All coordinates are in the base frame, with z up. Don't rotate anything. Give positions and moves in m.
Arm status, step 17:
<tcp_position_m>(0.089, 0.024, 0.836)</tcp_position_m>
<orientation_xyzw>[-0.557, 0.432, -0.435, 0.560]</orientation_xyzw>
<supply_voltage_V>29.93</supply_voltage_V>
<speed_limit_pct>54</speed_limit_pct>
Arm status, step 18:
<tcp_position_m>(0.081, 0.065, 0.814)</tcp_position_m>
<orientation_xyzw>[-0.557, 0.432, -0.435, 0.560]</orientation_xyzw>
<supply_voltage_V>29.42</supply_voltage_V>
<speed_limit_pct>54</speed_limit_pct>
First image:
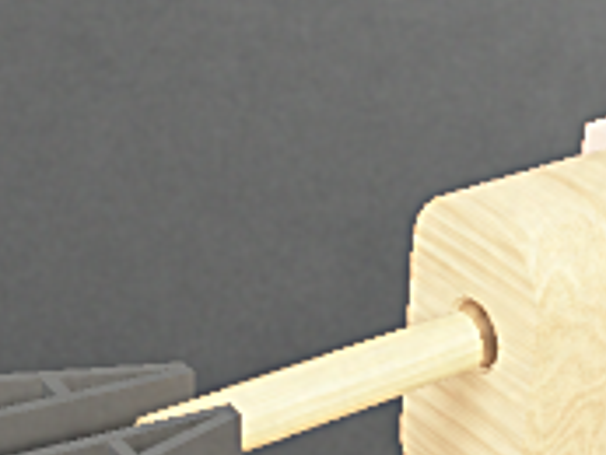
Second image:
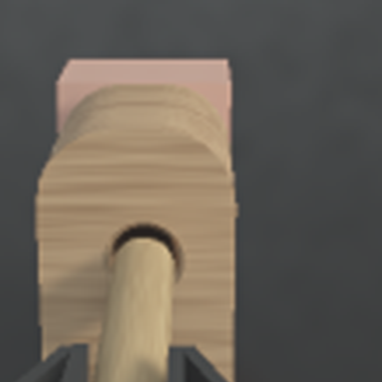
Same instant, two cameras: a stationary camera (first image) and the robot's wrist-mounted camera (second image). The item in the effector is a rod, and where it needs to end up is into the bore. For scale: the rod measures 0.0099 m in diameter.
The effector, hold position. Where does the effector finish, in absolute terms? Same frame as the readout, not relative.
(0.081, 0.065, 0.814)
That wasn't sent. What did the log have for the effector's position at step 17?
(0.089, 0.024, 0.836)
